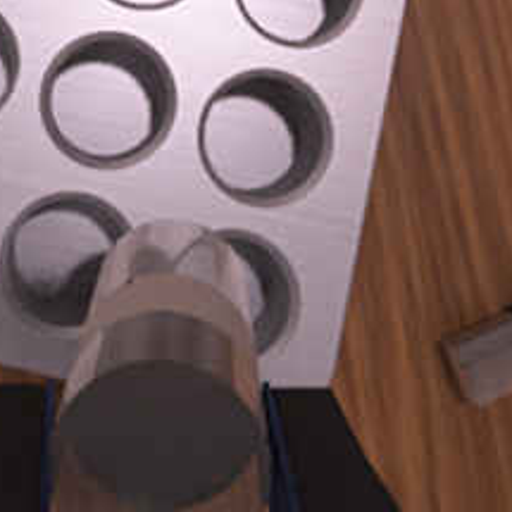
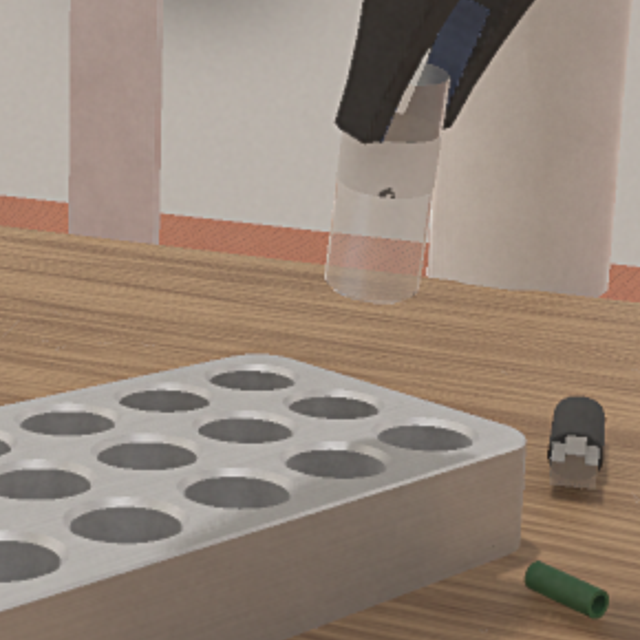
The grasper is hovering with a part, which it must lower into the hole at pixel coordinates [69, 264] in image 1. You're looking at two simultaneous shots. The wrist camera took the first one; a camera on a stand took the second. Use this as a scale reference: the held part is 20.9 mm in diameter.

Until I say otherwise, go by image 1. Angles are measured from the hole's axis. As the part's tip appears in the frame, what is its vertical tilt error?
Tip tilted up

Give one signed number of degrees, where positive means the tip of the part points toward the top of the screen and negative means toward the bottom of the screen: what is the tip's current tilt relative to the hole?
9

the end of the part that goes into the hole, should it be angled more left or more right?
left

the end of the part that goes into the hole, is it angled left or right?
right

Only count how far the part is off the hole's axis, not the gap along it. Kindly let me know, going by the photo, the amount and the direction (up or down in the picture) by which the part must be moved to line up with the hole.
Down, 2 mm

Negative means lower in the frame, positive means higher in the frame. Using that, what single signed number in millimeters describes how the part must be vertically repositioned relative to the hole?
-2 mm

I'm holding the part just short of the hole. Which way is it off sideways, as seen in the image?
Right.

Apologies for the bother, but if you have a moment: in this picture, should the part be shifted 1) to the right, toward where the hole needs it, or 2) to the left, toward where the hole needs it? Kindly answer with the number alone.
2

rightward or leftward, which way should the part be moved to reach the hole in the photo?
leftward
